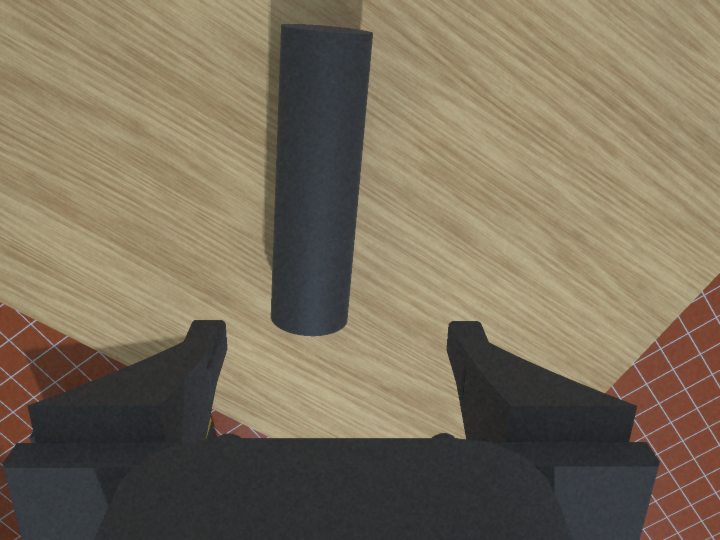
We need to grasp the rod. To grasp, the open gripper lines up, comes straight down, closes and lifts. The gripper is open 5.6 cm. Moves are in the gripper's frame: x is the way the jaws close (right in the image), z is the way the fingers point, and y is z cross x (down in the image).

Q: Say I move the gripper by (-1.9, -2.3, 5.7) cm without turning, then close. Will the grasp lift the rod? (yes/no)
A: yes

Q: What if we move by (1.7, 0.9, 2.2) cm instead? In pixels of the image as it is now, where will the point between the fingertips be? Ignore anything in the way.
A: (397, 326)

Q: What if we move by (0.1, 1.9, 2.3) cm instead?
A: (339, 354)
